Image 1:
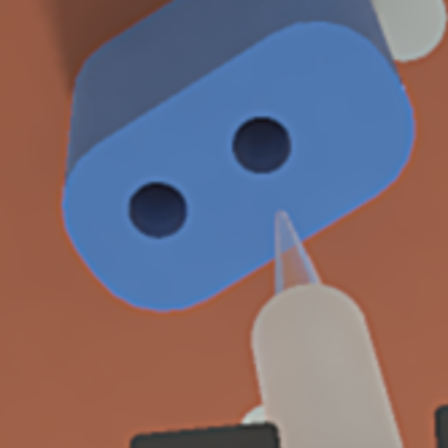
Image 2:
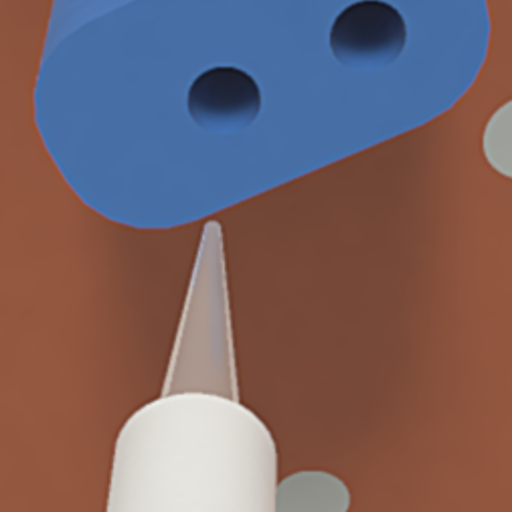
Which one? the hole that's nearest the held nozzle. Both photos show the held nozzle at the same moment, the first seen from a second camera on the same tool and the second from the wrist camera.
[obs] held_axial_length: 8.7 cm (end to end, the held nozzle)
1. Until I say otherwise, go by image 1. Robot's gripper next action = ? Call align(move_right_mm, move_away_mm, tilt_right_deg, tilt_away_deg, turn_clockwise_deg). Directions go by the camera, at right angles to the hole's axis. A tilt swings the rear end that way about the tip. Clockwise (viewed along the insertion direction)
align(-0.7, -0.3, -1, -2, 0)
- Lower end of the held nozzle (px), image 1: (280, 216)
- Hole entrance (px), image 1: (262, 145)
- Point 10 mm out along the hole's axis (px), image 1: (266, 176)
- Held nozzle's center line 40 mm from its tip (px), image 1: (324, 396)
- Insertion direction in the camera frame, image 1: [-0.14, -0.46, 0.88]
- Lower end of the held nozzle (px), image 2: (212, 228)
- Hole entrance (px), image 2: (224, 100)
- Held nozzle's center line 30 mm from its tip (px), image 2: (194, 474)
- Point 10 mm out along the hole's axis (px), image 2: (223, 157)
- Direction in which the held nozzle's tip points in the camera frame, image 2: [0.07, -0.63, 0.77]
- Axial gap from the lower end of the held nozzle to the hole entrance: 21.4 mm
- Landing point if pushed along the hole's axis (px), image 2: (215, 97)
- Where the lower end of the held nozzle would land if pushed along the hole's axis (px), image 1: (269, 147)
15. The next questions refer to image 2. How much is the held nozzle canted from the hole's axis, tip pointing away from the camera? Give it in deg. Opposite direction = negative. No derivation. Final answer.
1.4
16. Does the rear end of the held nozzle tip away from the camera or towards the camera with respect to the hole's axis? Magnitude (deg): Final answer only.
Towards, 1.4°
